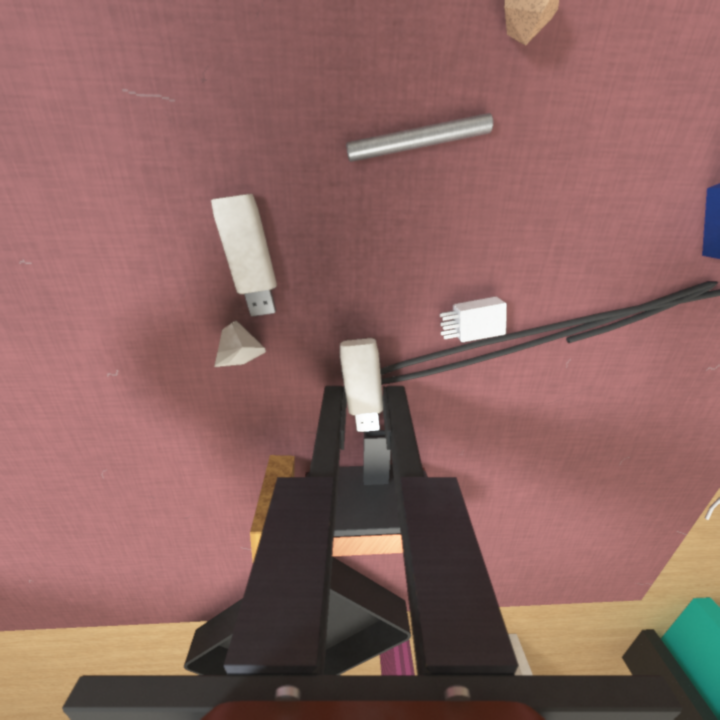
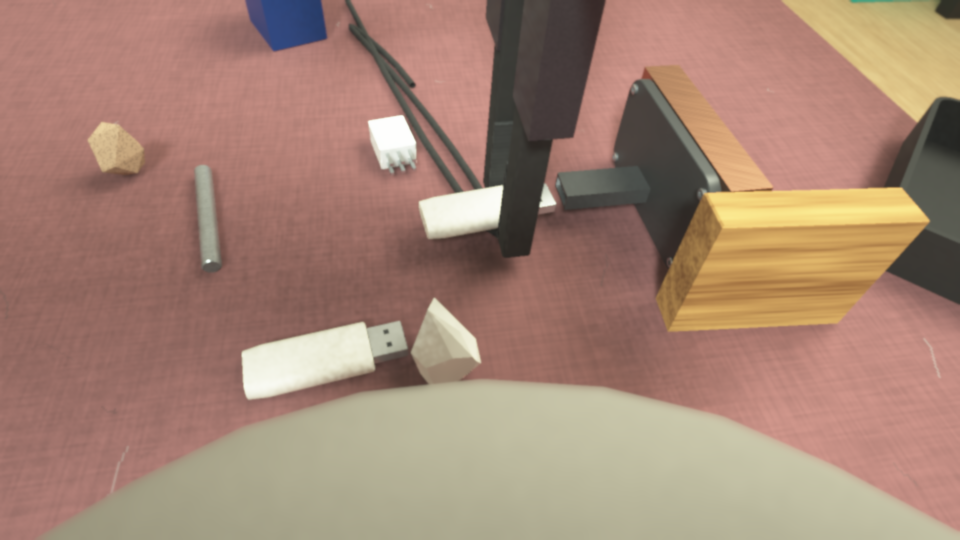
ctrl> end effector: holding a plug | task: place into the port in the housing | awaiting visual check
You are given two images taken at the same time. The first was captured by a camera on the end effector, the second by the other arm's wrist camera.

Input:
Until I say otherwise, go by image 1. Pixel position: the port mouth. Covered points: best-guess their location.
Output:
(377,434)

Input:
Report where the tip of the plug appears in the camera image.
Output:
(368,428)

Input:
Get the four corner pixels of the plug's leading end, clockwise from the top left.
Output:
(357,426), (378,424), (379,429), (357,431)

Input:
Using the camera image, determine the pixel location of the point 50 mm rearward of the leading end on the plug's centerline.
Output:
(358,346)

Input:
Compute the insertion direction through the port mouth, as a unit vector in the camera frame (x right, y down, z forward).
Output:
[0.00, 0.89, 0.46]

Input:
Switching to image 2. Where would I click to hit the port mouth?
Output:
(560,191)

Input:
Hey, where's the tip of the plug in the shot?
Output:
(550,197)

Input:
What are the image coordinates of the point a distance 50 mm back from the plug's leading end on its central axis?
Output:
(428,219)

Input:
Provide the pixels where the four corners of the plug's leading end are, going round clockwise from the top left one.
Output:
(545,183), (556,203), (554,211), (544,191)

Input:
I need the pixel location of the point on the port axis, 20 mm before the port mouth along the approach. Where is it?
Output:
(513,195)

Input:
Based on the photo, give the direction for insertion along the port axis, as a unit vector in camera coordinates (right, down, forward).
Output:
[0.98, -0.10, 0.15]

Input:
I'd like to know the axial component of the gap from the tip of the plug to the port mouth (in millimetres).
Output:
6.2 mm

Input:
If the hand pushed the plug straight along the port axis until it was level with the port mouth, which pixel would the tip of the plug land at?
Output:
(565,196)

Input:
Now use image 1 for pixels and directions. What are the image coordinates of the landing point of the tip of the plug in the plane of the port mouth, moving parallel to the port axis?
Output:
(368,436)

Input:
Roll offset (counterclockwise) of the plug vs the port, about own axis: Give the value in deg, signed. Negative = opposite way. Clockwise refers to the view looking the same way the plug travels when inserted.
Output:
-3.0

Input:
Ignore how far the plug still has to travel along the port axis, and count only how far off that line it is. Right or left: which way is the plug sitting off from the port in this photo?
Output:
left

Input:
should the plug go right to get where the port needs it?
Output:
yes

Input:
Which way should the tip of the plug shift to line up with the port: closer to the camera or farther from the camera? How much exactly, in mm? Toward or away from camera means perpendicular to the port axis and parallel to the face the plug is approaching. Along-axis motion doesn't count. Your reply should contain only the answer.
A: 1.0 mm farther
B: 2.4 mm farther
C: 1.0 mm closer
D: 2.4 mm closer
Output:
B

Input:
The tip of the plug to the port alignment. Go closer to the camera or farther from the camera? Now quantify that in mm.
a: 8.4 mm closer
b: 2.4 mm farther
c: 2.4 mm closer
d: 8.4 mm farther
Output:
b

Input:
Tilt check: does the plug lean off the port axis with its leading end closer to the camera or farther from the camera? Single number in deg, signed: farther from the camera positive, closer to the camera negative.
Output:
-0.4
